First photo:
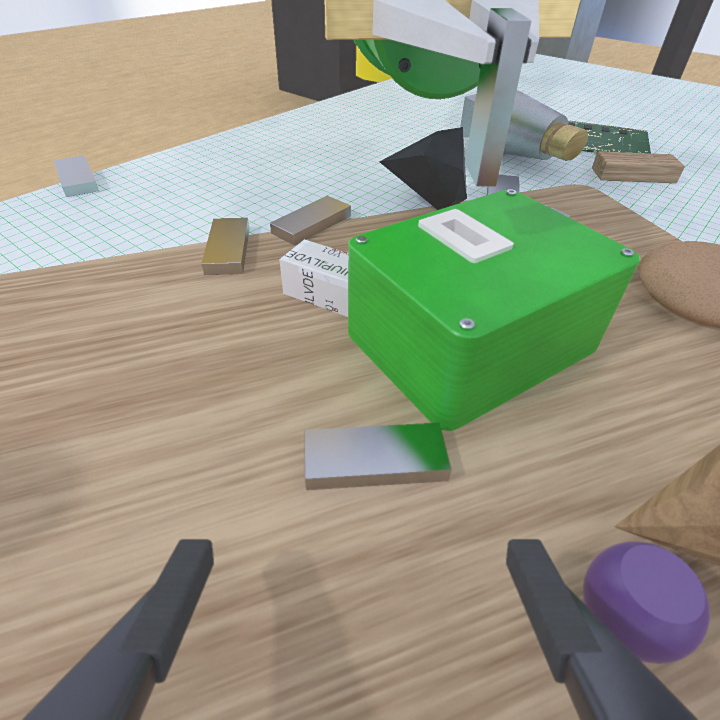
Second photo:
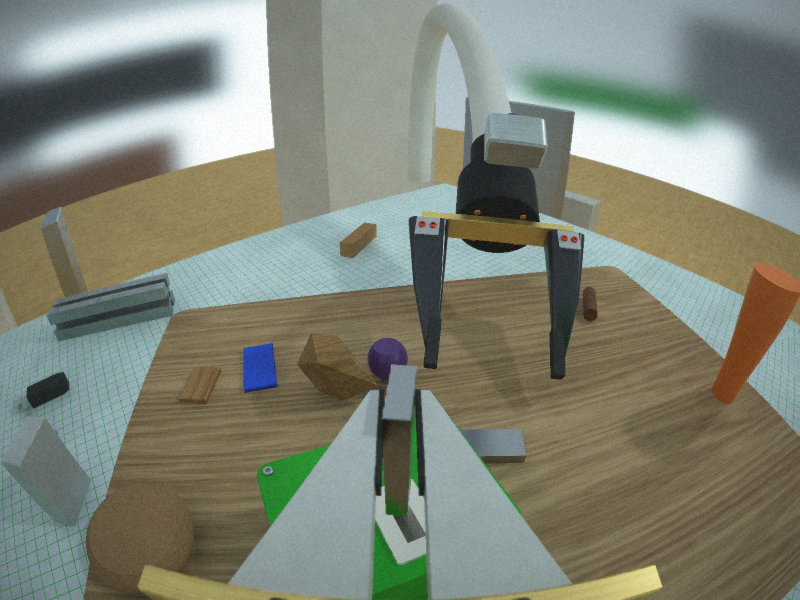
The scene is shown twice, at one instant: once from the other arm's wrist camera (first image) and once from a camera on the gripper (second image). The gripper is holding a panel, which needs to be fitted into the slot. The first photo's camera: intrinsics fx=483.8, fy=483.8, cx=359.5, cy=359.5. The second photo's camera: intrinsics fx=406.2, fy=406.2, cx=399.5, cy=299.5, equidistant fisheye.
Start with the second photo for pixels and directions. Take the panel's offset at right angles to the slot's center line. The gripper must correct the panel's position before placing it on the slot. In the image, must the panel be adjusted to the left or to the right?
To the right

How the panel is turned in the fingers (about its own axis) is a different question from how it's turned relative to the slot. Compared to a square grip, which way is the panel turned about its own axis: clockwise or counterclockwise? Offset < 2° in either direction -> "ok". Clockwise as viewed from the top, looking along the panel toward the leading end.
Clockwise

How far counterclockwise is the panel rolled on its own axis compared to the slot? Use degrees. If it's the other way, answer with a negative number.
-30

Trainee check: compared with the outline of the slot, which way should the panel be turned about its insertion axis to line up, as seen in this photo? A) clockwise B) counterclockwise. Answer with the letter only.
B

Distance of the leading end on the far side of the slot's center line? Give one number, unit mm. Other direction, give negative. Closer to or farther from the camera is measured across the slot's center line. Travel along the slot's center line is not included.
-0.9
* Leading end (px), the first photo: (479, 175)
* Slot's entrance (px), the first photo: (464, 231)
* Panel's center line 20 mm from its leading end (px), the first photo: (491, 115)
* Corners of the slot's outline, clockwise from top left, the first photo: (440, 223), (454, 218), (490, 240), (475, 246)
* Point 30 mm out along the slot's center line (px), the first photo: (479, 152)
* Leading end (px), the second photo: (399, 490)
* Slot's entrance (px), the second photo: (405, 517)
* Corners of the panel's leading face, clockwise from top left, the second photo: (392, 466), (412, 468), (407, 516), (385, 514)
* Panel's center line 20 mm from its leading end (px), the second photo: (400, 455)
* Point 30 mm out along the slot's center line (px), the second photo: (406, 475)
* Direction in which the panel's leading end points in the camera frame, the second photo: [-0.01, 0.85, 0.52]
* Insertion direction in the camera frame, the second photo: [0.00, 0.85, 0.53]
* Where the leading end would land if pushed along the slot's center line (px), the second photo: (399, 520)
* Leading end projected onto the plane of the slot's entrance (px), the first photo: (469, 230)
